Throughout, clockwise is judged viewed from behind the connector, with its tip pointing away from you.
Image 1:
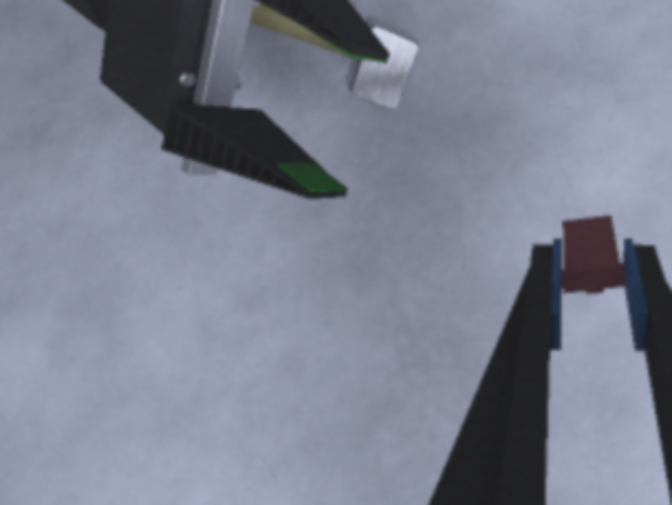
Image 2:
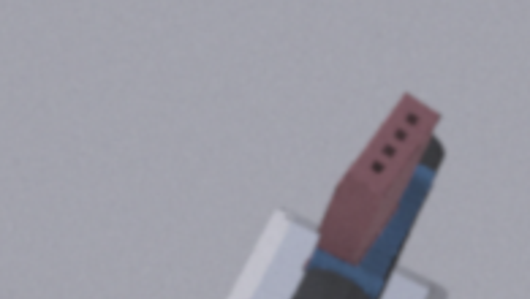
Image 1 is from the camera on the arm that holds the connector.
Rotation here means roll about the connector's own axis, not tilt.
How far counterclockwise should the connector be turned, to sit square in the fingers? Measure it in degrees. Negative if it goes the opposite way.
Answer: -8
